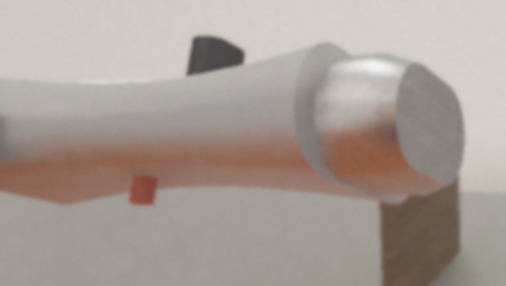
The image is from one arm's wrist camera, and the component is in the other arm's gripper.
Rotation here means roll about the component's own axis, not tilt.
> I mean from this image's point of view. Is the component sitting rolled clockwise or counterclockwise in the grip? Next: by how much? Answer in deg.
Clockwise, 22 degrees
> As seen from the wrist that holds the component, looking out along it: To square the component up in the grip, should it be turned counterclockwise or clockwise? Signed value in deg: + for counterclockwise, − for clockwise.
-22
